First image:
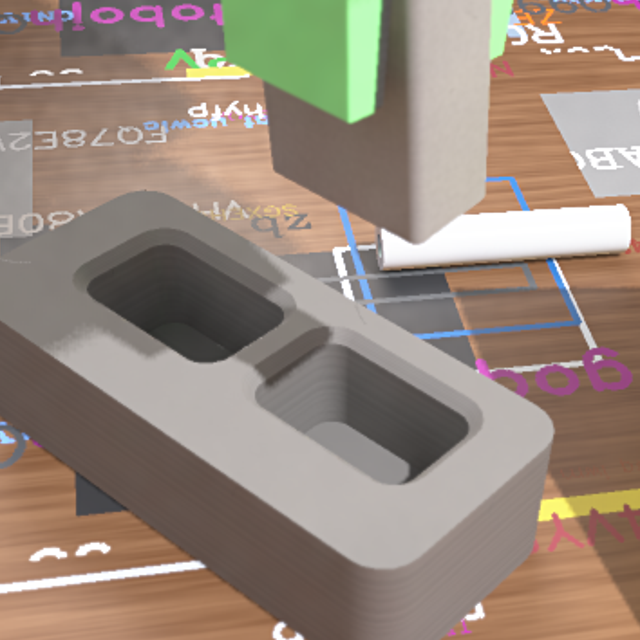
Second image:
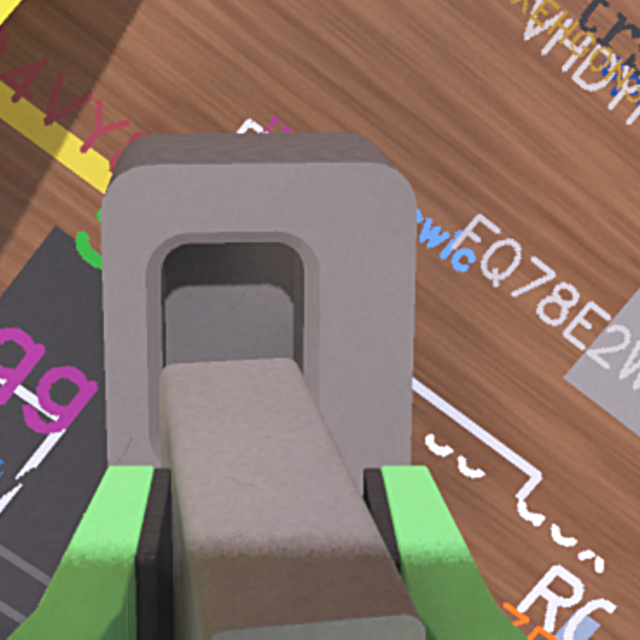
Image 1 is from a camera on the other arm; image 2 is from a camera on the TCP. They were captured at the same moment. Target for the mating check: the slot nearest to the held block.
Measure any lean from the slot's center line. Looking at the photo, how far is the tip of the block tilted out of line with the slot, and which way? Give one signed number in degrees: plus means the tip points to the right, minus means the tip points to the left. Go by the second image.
-5°

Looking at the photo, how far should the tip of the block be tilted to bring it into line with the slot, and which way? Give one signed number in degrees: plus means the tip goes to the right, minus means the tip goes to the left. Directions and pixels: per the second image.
5°

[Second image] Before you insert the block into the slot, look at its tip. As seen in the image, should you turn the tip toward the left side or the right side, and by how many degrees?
The right side, 5 degrees

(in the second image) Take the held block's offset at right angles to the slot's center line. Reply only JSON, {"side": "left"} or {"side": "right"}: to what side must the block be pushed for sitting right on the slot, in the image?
{"side": "right"}

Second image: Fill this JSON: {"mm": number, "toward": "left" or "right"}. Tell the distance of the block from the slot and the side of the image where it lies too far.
{"mm": 1.5, "toward": "left"}

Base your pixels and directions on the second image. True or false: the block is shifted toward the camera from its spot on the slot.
True
